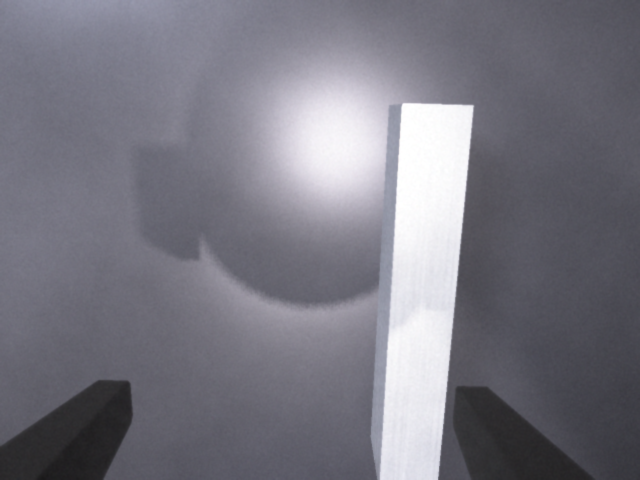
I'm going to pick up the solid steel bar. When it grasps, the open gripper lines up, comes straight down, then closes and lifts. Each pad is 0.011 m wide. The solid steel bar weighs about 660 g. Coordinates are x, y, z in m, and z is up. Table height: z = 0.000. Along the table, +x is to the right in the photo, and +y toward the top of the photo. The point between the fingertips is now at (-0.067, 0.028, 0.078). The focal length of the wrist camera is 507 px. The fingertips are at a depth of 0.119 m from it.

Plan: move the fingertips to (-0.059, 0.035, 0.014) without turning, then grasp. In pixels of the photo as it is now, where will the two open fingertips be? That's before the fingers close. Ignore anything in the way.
(217, 280) and (432, 284)

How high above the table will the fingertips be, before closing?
0.014 m

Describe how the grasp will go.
A finger hits the solid steel bar on the way in.
